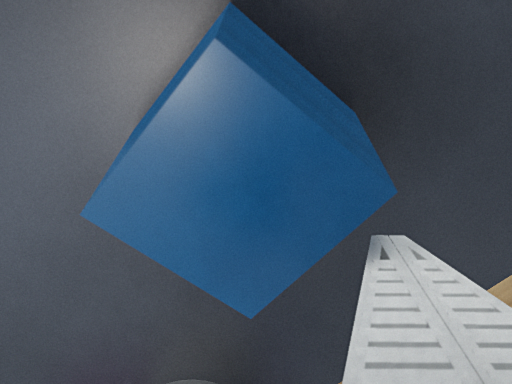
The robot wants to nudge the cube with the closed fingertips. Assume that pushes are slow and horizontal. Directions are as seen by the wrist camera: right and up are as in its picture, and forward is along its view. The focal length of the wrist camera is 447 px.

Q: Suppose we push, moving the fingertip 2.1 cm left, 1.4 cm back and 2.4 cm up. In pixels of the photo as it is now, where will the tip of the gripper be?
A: (303, 135)

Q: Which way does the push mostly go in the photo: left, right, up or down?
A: up

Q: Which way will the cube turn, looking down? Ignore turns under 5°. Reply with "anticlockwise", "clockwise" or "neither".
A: anticlockwise

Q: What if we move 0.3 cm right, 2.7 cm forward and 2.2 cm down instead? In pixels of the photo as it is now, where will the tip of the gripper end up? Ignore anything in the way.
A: (370, 310)

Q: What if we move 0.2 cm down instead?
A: (385, 255)

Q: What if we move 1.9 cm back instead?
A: (414, 258)
